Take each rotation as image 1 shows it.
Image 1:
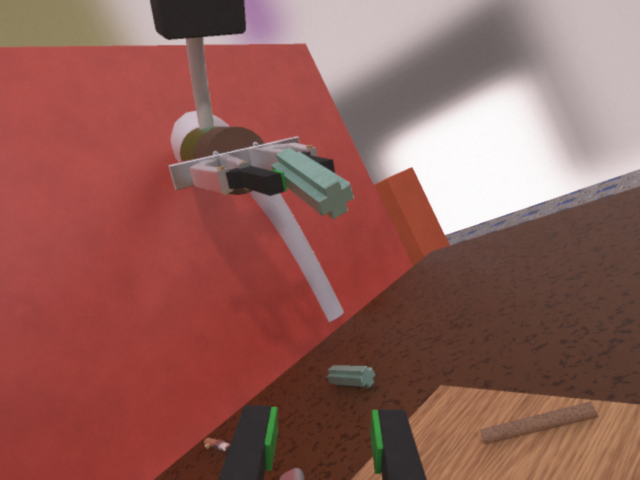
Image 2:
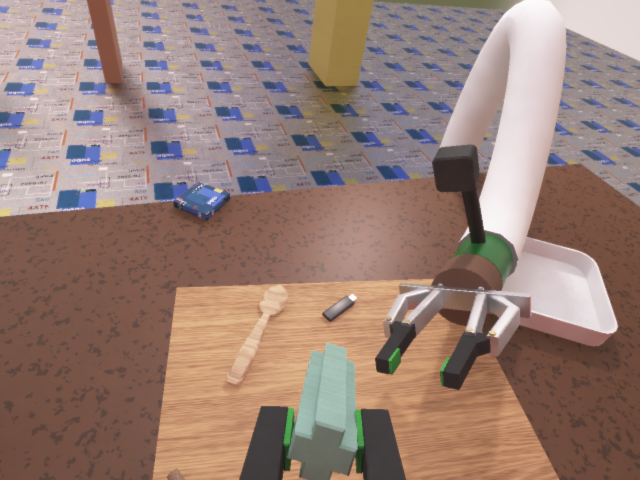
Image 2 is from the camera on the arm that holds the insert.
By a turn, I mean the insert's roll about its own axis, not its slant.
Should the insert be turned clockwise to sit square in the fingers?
yes

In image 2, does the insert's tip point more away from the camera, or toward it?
away

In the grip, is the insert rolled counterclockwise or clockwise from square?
counterclockwise
